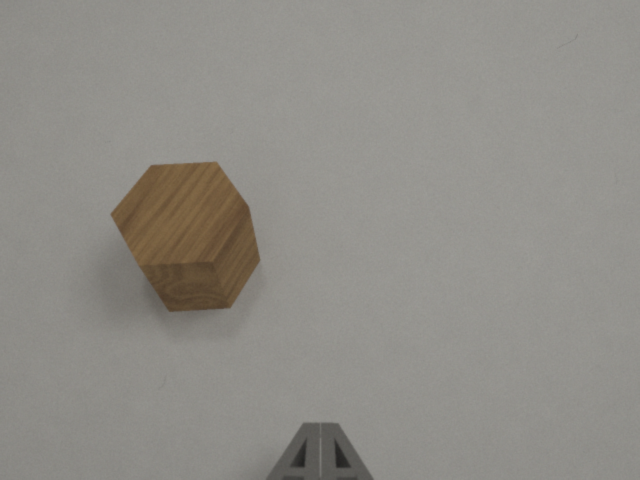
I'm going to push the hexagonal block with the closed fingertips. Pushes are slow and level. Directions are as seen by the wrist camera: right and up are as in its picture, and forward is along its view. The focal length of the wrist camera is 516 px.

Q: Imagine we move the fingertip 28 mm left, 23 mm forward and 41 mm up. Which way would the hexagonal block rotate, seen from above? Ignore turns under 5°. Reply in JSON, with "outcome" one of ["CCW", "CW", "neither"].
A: {"outcome": "neither"}
